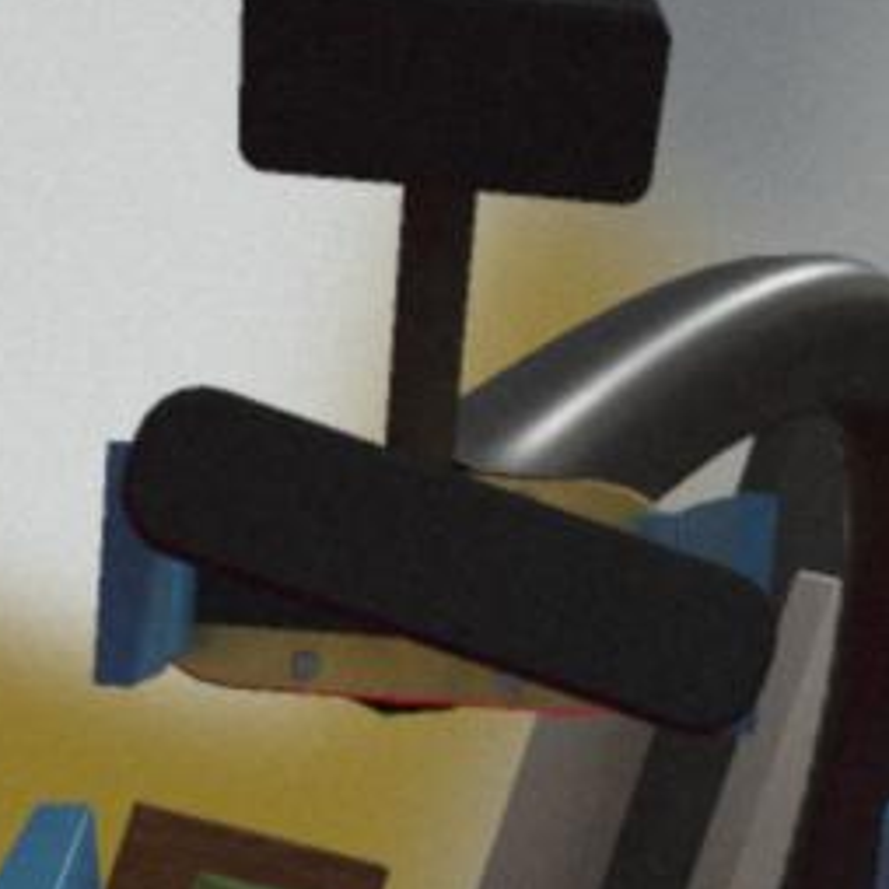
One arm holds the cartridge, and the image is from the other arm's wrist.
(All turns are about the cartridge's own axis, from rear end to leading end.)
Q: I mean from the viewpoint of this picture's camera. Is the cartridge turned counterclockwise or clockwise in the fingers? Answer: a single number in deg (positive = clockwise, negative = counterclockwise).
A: 14.6
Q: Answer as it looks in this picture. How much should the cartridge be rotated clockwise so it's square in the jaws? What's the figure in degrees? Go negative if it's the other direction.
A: -14.6
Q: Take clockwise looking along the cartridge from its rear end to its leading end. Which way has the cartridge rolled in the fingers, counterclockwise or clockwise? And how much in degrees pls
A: Counterclockwise, 14.6 deg
